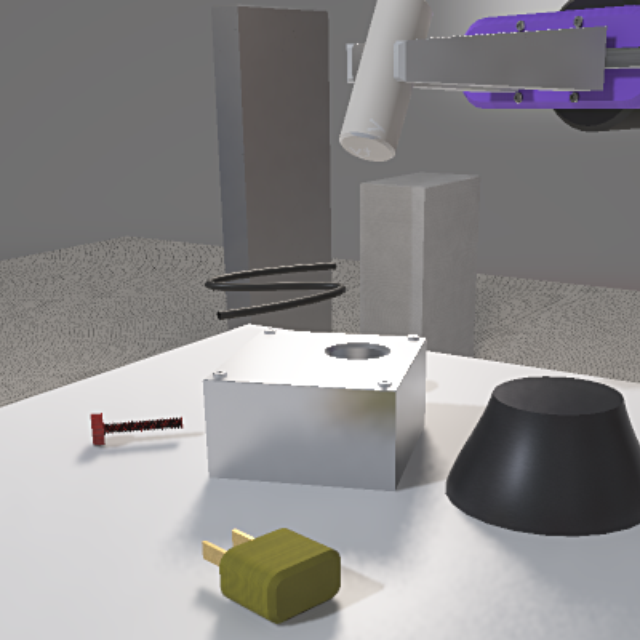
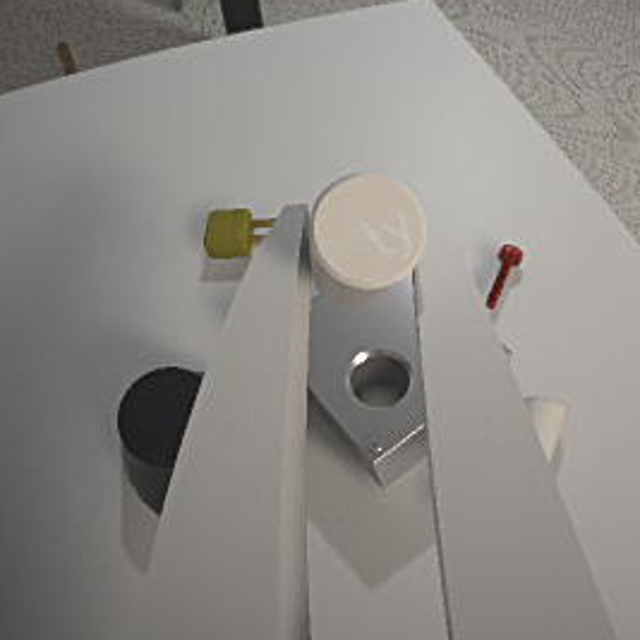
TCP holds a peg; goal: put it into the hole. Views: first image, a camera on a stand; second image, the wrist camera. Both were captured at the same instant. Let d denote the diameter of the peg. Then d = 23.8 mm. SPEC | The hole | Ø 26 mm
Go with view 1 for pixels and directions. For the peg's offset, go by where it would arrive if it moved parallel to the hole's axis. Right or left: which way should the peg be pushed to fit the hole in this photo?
It should be pushed to the left.
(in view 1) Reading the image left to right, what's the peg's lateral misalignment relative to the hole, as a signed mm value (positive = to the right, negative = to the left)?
+4 mm
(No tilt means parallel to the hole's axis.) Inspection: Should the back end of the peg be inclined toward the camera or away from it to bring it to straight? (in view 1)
The back end should be inclined 28° toward the camera.
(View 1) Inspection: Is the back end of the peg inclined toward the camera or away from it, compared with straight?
The back end is inclined 28° away from the camera.
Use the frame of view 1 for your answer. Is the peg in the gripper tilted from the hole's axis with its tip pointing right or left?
left
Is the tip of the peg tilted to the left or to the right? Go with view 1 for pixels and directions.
The tip is tilted to the left.
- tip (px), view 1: (366, 149)
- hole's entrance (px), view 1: (357, 350)
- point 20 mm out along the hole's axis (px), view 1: (357, 305)
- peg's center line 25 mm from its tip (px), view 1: (381, 92)
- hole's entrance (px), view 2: (379, 378)
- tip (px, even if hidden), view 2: (349, 269)
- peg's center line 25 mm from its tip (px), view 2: (355, 257)
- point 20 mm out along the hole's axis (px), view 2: (374, 357)
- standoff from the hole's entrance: 85 mm
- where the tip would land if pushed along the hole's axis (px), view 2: (375, 386)
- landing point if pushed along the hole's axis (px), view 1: (366, 350)
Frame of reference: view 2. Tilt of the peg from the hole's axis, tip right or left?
left
